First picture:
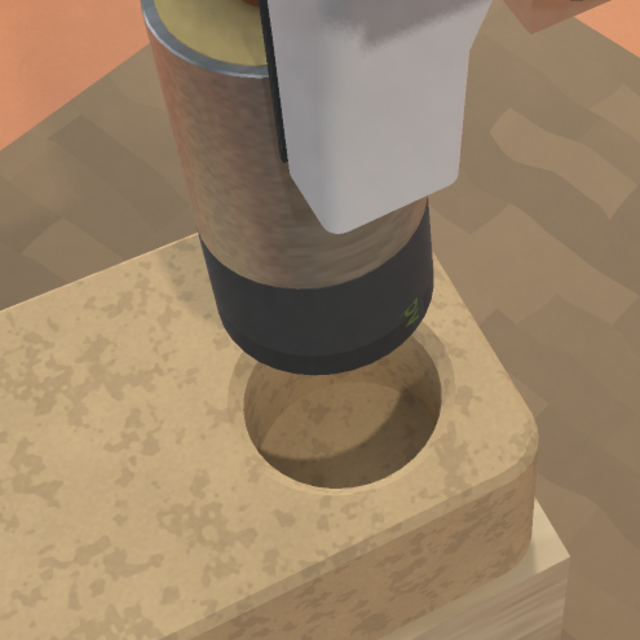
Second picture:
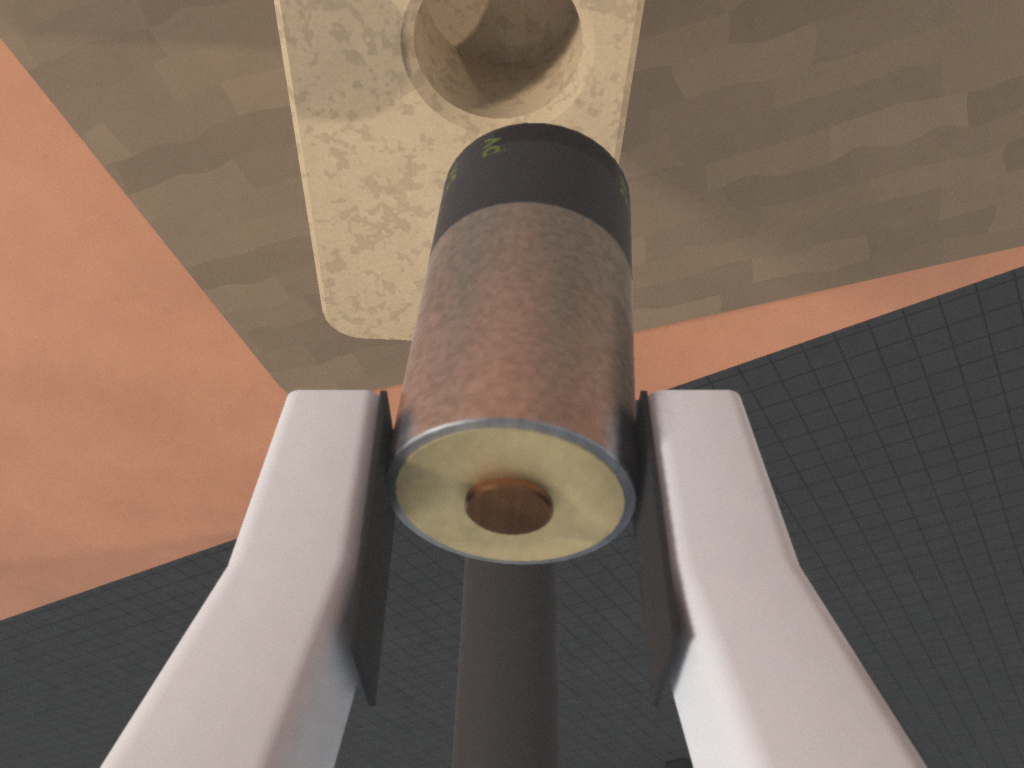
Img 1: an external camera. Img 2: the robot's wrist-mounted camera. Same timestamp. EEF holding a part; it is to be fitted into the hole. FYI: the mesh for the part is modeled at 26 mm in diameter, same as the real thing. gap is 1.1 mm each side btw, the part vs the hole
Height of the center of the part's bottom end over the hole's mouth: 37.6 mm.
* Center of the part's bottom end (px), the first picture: (326, 285)
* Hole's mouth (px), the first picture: (342, 391)
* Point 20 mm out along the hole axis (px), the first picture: (332, 315)
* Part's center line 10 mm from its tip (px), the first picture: (317, 234)
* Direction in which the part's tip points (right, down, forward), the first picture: [-0.02, 0.67, 0.75]
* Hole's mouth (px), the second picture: (497, 49)
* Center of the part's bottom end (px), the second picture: (536, 203)
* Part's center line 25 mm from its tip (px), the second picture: (525, 329)
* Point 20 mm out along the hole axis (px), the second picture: (493, 115)
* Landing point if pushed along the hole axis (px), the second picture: (536, 66)
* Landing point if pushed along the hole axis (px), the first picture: (345, 435)
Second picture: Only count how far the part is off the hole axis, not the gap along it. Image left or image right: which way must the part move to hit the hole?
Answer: Image left
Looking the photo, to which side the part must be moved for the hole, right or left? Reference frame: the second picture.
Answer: Left
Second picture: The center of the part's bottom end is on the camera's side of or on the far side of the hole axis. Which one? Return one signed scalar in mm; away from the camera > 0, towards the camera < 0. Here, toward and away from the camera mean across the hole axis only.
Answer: 3
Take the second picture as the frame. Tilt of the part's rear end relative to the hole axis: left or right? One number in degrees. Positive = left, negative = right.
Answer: 3
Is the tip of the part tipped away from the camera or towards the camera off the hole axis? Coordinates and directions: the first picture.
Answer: Towards
